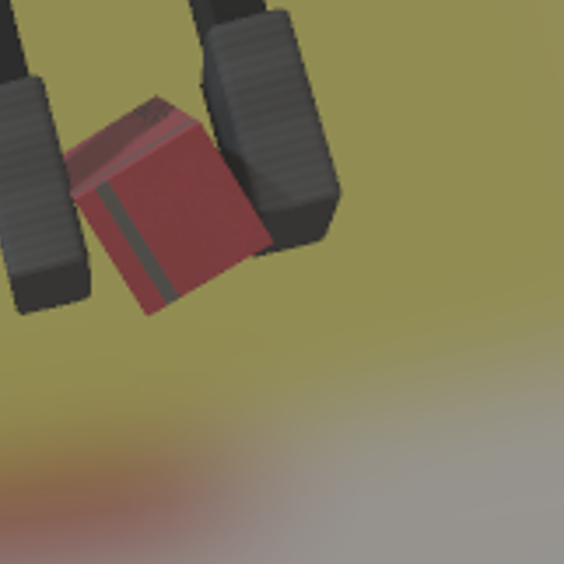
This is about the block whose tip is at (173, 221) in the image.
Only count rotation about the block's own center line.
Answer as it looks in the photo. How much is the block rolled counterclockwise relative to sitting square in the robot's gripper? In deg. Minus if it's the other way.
18
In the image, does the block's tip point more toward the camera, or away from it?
Toward
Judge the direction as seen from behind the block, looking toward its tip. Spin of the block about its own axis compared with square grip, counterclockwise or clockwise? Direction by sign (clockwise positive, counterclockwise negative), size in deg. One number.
18
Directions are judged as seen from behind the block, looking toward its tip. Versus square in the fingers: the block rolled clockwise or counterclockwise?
Clockwise
